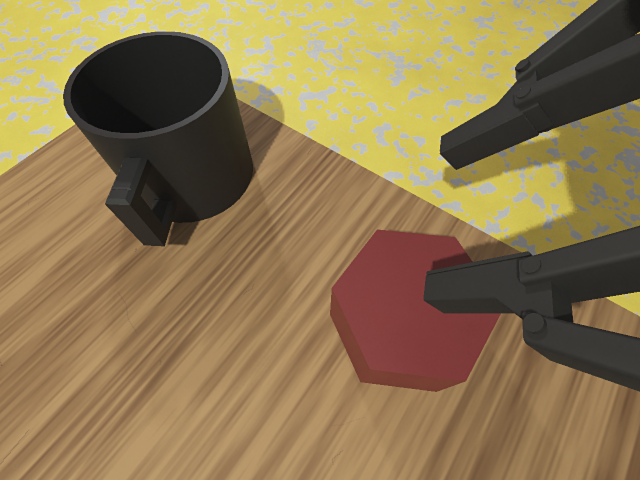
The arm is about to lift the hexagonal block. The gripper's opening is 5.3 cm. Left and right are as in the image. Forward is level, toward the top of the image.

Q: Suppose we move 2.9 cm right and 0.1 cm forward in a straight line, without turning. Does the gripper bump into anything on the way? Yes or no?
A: No
